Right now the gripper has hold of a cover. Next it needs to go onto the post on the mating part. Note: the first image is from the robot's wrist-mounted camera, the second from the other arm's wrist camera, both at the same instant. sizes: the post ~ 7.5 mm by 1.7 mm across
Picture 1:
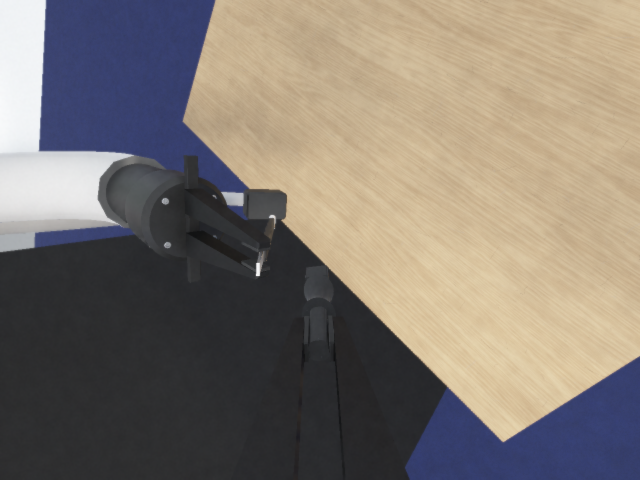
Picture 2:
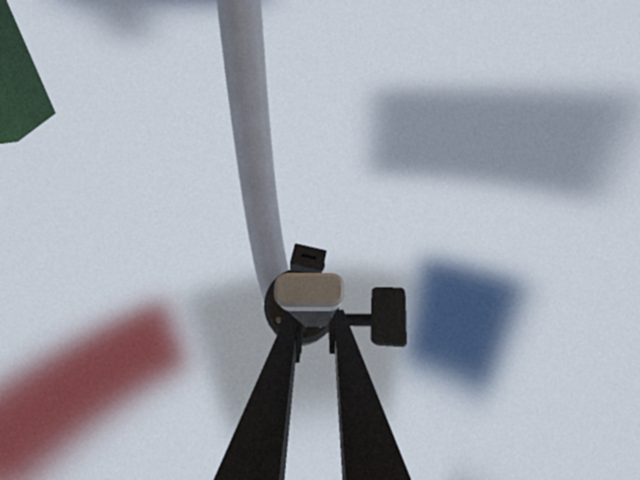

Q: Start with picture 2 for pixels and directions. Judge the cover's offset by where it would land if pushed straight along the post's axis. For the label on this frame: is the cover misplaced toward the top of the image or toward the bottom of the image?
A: Top

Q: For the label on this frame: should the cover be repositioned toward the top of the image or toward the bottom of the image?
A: Bottom

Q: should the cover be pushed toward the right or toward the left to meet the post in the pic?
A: toward the right

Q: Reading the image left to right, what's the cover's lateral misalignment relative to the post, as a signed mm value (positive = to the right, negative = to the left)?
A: -4.0 mm

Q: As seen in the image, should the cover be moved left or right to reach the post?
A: Right

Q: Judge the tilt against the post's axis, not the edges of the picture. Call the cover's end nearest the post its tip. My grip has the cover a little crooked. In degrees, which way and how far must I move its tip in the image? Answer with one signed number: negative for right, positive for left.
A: 4°

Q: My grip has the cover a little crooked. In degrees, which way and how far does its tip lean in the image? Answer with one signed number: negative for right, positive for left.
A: -4°

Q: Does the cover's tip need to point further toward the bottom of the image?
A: Yes
